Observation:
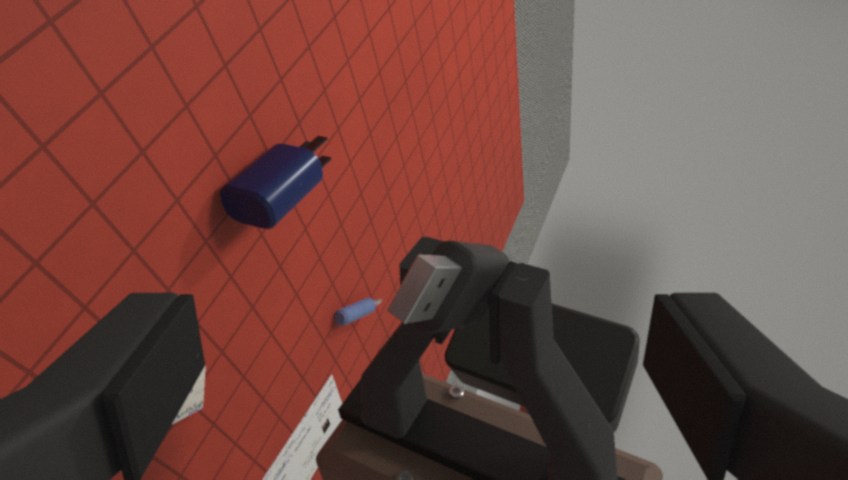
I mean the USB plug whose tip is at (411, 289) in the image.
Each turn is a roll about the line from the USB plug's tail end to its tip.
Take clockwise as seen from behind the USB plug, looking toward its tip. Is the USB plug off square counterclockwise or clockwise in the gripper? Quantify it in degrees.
17° counterclockwise

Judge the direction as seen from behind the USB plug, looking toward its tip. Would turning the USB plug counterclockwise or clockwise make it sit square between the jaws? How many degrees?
17° clockwise

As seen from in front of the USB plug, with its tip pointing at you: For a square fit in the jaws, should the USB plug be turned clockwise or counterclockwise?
Counterclockwise
